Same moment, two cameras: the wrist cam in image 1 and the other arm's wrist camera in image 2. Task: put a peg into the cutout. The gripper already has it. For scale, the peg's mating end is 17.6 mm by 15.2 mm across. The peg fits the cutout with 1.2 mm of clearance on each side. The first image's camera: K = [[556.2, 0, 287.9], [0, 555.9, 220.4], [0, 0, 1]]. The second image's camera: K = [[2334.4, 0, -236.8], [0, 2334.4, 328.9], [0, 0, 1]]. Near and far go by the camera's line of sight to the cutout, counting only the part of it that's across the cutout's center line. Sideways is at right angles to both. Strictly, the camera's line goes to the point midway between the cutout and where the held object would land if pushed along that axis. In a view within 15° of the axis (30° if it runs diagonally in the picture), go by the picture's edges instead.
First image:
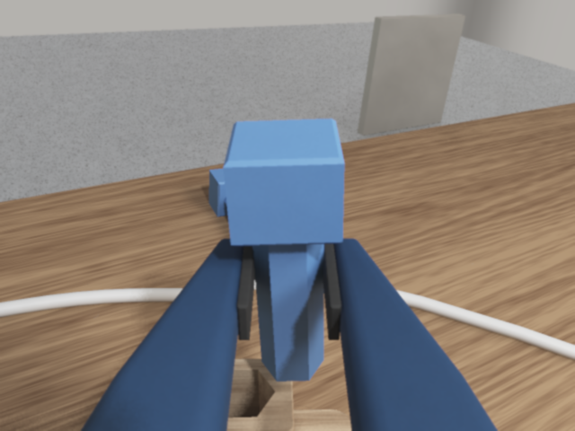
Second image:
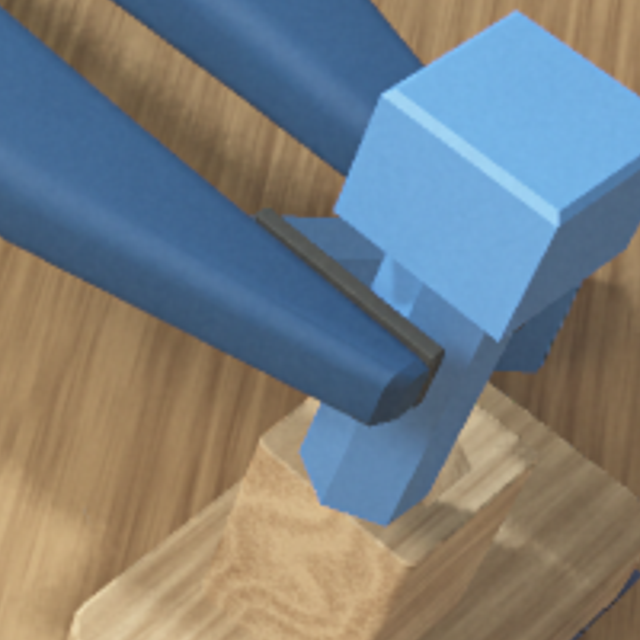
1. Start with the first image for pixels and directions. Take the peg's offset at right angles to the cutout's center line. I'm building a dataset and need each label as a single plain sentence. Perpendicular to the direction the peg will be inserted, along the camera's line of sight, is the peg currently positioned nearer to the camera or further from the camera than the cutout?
It is positioned further from the camera.

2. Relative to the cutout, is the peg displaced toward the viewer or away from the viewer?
Away from the viewer

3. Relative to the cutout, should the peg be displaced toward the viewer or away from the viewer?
Toward the viewer

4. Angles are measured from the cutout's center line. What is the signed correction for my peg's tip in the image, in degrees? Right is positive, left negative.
-1.9°

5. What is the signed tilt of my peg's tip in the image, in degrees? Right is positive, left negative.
1.9°

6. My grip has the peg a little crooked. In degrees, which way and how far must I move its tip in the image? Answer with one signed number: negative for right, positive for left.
1.9°

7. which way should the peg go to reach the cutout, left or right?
left

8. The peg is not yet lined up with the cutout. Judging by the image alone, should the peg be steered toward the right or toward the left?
Toward the left
